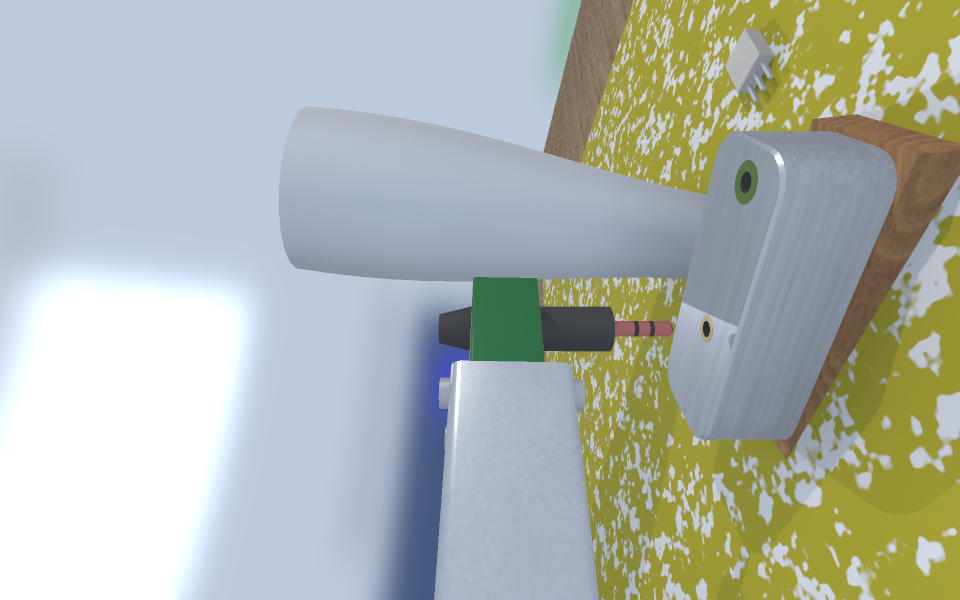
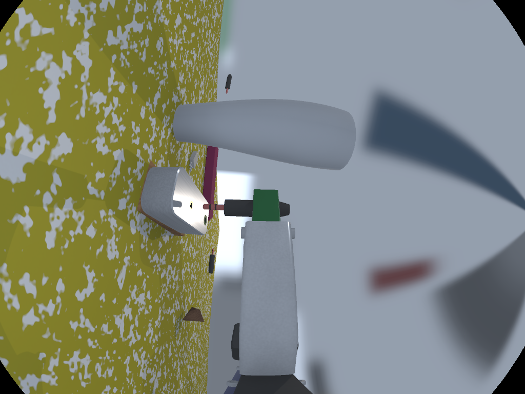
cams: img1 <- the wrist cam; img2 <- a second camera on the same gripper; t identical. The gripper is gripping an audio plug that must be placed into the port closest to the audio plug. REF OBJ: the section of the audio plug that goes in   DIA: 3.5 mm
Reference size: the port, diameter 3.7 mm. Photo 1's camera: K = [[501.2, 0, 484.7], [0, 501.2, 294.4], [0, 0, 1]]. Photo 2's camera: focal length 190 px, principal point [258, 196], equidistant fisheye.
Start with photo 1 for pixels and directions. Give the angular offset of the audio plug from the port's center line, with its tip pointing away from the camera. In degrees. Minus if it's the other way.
0
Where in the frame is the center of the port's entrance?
[706, 329]
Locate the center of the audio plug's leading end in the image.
[670, 328]
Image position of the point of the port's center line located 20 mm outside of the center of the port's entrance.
[618, 328]
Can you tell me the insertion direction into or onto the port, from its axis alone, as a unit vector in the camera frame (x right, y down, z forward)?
[1.00, 0.00, 0.01]
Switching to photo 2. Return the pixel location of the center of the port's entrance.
[191, 205]
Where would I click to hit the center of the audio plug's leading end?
[203, 206]
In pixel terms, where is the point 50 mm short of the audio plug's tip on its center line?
[285, 209]
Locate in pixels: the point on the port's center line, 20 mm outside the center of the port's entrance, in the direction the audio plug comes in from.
[222, 207]
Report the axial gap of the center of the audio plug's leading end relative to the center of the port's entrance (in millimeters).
8.1 mm
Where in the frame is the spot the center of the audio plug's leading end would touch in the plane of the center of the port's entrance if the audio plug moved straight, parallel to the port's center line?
[191, 206]
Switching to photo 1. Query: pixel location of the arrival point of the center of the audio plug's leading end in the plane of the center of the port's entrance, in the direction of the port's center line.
[706, 328]
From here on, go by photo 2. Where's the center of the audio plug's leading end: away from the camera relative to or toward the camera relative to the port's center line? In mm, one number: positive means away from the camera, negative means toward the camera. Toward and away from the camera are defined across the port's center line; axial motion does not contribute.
0.1
